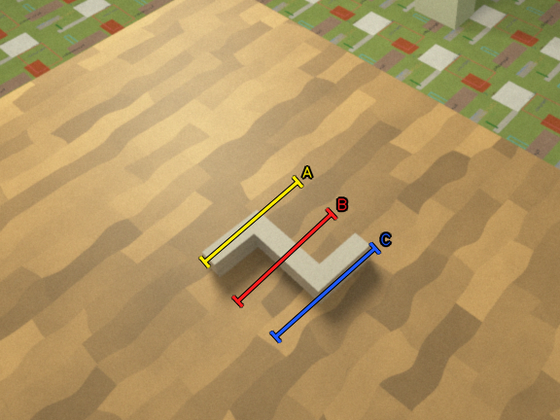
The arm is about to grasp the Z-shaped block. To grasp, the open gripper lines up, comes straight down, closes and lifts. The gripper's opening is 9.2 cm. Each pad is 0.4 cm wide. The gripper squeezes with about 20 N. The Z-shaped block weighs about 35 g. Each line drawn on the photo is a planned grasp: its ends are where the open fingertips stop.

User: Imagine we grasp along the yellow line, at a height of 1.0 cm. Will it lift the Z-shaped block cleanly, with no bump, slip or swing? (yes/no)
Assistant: no
